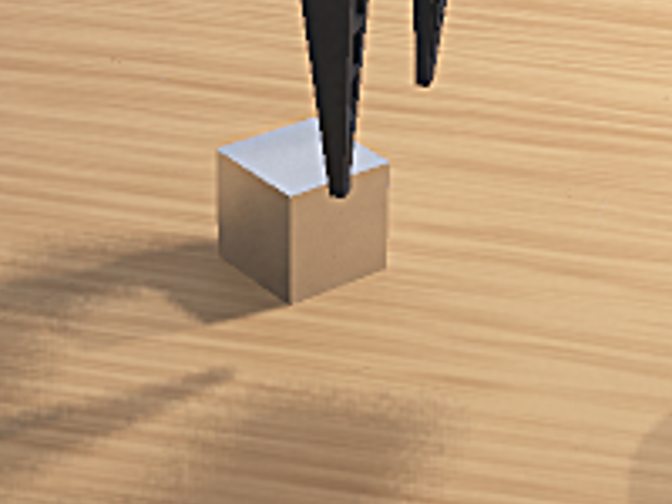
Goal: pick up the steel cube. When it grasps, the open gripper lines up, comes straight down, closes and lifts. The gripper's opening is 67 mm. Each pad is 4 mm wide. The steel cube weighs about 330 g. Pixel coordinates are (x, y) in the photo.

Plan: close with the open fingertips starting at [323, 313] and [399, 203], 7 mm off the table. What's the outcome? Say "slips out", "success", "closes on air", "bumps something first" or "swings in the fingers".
slips out
